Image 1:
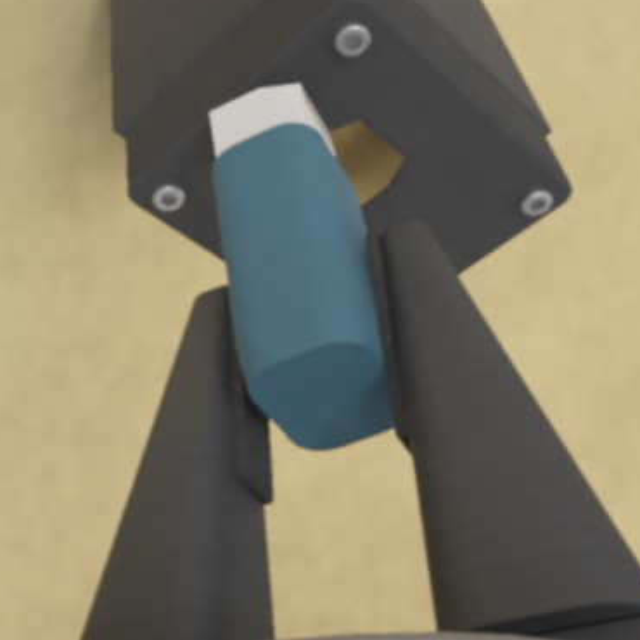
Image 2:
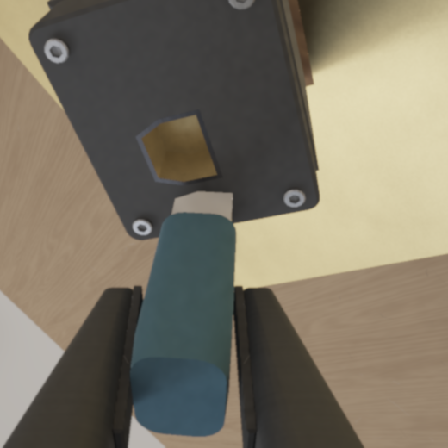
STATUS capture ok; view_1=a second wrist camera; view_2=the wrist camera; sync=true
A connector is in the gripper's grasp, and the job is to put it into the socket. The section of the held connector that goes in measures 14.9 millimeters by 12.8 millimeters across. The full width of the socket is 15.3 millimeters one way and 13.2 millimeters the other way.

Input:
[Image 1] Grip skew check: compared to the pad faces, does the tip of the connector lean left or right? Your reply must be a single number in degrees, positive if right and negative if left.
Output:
-5.0
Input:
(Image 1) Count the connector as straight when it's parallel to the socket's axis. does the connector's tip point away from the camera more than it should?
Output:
no
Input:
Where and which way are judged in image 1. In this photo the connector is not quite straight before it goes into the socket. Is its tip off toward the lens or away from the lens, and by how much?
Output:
Toward the lens, 2.8°
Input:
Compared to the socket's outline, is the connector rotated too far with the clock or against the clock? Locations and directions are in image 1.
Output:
with
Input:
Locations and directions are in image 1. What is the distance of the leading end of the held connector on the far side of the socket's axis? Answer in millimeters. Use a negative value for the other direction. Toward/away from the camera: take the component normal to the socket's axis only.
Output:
-13.5
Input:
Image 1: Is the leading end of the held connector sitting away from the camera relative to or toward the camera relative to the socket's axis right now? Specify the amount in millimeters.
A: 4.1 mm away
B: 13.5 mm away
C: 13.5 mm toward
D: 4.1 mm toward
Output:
C
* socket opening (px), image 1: [348, 166]
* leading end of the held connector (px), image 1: [273, 127]
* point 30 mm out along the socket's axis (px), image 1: [389, 310]
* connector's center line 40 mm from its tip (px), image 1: [320, 348]
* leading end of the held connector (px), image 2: [203, 218]
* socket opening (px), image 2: [178, 152]
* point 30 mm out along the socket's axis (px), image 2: [154, 244]
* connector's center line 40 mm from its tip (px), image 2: [183, 361]
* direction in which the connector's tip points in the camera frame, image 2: [0.09, -0.56, 0.83]
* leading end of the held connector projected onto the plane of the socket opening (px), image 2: [204, 209]
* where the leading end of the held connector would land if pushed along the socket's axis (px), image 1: [270, 113]
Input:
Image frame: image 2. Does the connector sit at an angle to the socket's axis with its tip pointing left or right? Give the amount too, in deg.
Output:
left, 0.2°
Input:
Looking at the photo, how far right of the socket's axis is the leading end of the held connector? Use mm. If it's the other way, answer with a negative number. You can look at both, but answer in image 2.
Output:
8.4
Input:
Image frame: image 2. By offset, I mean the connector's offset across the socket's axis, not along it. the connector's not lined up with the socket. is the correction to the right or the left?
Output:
to the left
